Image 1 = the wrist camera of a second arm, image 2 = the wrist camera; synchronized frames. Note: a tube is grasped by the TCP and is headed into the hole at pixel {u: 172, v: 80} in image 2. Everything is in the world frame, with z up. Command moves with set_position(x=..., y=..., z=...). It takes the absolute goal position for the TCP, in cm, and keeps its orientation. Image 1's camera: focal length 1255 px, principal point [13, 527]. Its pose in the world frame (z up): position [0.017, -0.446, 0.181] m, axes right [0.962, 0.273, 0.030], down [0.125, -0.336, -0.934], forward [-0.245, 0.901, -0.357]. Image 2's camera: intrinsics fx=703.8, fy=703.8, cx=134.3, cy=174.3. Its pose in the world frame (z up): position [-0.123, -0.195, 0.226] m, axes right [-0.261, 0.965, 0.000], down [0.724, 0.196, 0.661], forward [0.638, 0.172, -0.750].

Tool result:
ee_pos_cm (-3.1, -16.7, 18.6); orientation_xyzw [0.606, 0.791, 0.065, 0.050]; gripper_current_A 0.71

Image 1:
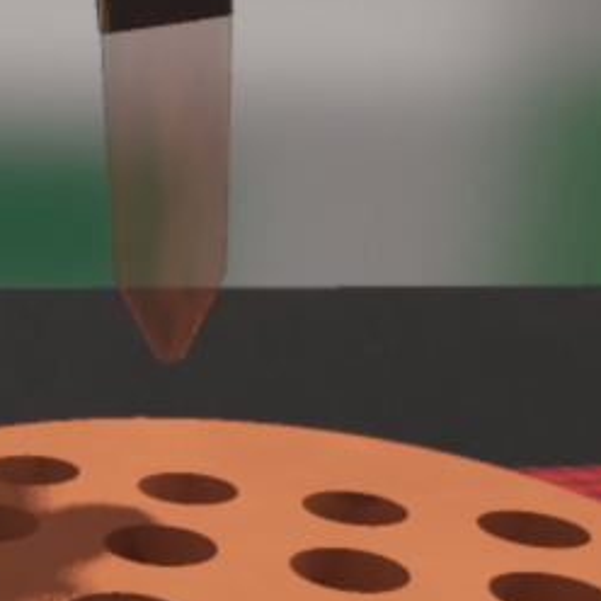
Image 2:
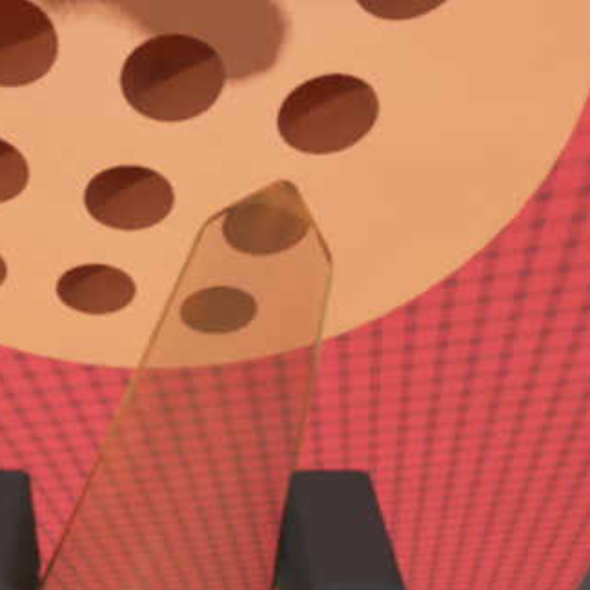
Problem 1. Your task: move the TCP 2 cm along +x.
set_position(x=-1.1, y=-16.7, z=18.6)
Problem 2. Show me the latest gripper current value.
0.71 A
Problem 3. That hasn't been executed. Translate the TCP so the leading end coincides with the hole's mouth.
set_position(x=-2.6, y=-19.0, z=14.3)
